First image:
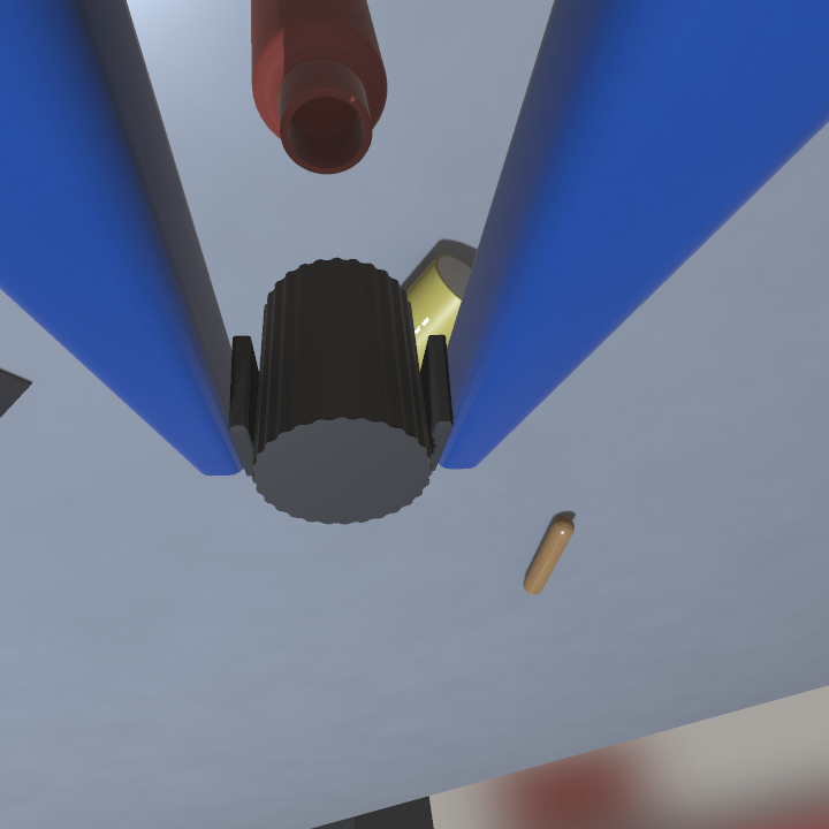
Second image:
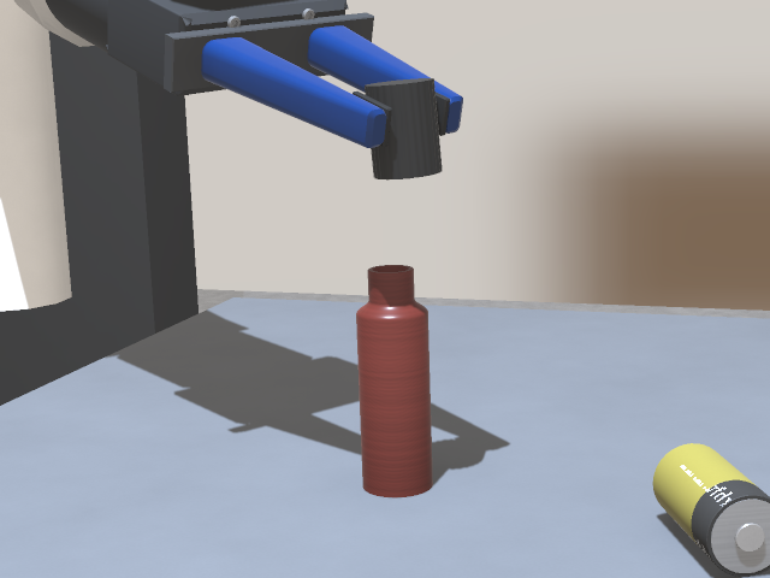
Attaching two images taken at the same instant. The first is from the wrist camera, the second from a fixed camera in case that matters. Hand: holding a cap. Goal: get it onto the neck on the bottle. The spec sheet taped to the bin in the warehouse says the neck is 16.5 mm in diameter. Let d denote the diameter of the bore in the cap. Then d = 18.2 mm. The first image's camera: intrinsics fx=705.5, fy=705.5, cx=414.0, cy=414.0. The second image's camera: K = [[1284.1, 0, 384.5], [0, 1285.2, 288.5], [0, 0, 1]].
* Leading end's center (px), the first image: (338, 318)
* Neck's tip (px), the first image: (326, 134)
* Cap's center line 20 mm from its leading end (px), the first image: (341, 411)
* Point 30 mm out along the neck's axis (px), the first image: (341, 236)
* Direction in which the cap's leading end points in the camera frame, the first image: [-0.09, -0.75, 0.65]
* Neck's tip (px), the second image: (390, 268)
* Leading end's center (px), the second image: (408, 174)
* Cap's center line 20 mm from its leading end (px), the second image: (402, 115)
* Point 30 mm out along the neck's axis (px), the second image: (387, 184)
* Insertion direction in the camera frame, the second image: [0.03, 0.98, 0.20]
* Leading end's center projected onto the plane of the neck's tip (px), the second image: (411, 273)
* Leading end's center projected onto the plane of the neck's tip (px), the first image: (323, 194)
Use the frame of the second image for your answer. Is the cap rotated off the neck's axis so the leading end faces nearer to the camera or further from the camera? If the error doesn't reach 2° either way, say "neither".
neither
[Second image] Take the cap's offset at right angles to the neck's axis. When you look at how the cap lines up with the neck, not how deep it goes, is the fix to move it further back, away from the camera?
Yes
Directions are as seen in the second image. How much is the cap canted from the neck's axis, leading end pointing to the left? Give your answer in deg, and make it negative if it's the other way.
-4
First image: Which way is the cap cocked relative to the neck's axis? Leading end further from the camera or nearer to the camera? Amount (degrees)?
2° further
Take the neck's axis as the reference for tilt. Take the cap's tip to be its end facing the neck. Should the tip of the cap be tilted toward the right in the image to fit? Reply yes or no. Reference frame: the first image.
no
